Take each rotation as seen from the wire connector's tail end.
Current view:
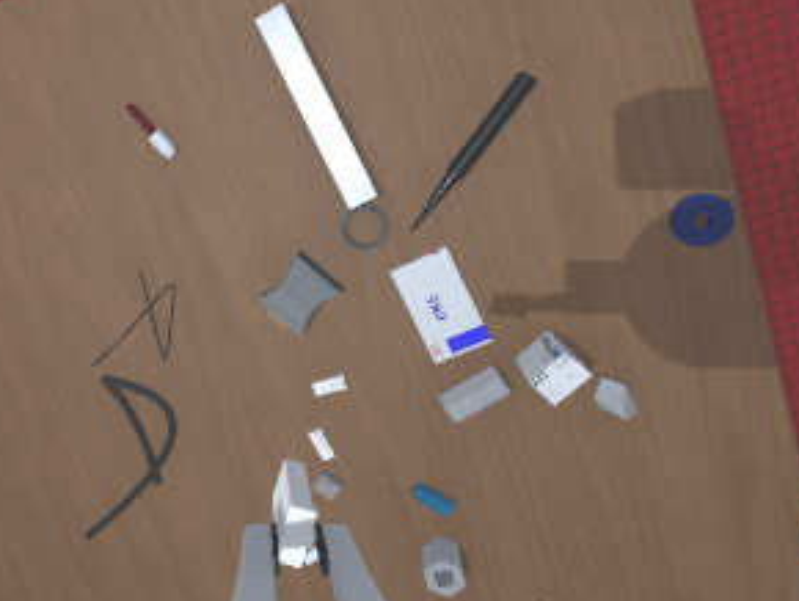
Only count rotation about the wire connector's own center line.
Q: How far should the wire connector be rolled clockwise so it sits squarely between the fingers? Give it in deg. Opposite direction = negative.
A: -17.0

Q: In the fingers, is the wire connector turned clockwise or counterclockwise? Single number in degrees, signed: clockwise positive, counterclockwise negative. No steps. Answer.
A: +17.0
